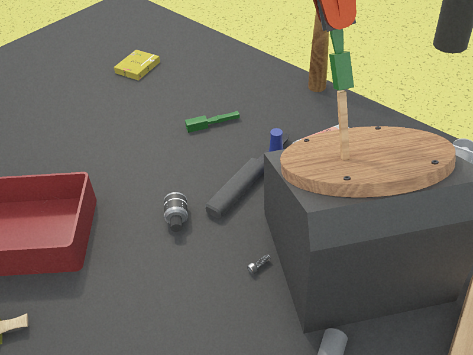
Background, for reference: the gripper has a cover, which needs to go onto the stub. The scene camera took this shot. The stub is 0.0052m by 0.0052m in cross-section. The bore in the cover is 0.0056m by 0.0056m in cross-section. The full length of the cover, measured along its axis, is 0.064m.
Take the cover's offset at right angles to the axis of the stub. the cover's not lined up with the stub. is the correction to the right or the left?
to the left
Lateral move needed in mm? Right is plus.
-1.7 mm
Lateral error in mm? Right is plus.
1.7 mm
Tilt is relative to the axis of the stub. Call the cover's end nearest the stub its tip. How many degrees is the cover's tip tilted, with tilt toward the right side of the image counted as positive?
4.3°
